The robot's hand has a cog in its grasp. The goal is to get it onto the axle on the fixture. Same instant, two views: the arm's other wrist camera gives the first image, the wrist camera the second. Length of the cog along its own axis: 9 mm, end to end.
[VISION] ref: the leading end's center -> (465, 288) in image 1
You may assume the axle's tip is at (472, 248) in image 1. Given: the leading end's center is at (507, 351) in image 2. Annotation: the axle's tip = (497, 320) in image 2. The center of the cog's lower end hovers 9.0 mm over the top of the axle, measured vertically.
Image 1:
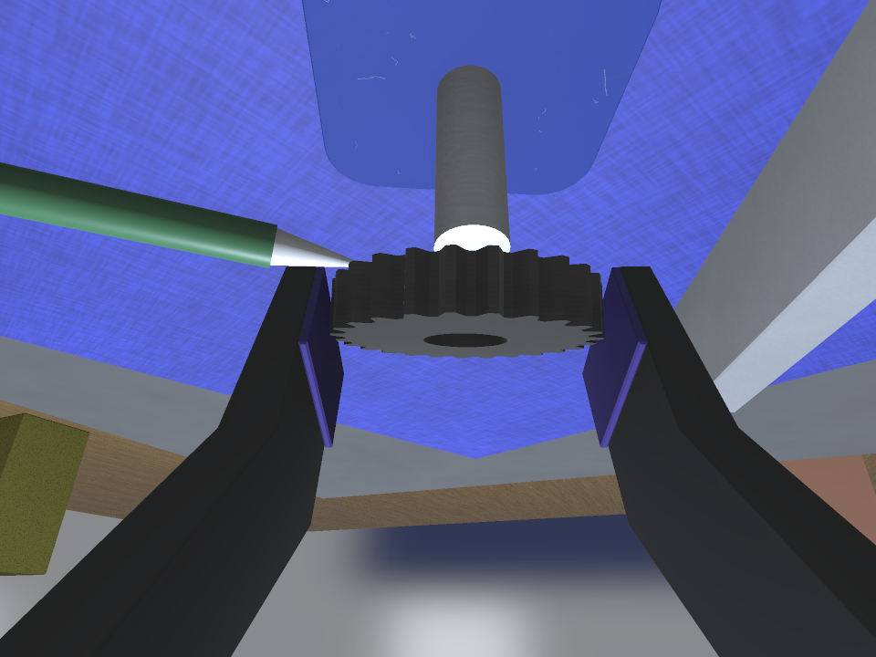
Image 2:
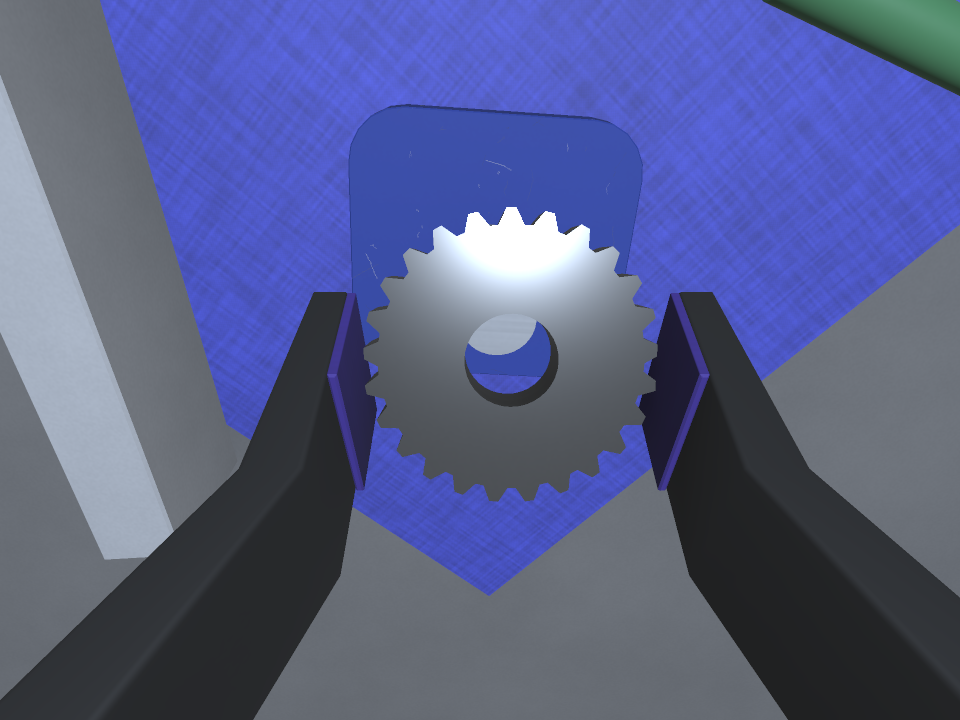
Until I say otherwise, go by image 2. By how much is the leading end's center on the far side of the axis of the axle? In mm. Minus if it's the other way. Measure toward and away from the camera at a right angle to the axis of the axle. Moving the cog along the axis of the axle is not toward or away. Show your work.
Image 2: leading end at (507, 351), axle at (497, 320)
Image 1: leading end at (465, 288), axle at (472, 248)
Let g be the gap along the axis, d the offset away from image 2's camera, and s the offset to the right in image 2
s ≈ 1.1 mm
In image 2 it looks 5.1 mm out along the axis: 0.39 g + 0.92 d - 0.01 s = 5.1
In image 1 it looks 6.3 mm out along the axis: 0.81 g - 0.58 d + 0.03 s = 6.3
Solving: g = 9.0 mm, d = 1.7 mm
=> 1.7

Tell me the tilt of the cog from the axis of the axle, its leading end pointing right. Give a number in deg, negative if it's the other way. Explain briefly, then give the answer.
Leading end at (507, 351)
10 mm back along its center line: (512, 362)
If it were straight, that would be at (511, 382)
The difference has a component of 2.8 px right
At about 7.04 px/mm, that's 2.8 / 7.04 = 0.4 mm
Its back end leans asin(0.4 / 10) = 2° that way, so its leading end points left
=> -2

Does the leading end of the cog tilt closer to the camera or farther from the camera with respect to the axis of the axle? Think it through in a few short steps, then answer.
Leading end at (507, 351)
10 mm back along its center line: (512, 362)
If it were straight, that would be at (511, 382)
The difference has a component of 18.1 px closer to the camera
At about 6.21 px/mm, that's 18.1 / 6.21 = 2.9 mm
Its back end leans asin(2.9 / 10) = 17° that way, so its leading end points farther from the camera
=> farther
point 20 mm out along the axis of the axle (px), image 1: (474, 353)
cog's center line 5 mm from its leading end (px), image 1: (465, 318)
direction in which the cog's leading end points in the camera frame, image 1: [0.02, -0.98, 0.18]
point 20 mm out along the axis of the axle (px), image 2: (502, 375)
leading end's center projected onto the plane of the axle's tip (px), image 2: (505, 328)
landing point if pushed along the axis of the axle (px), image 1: (464, 243)
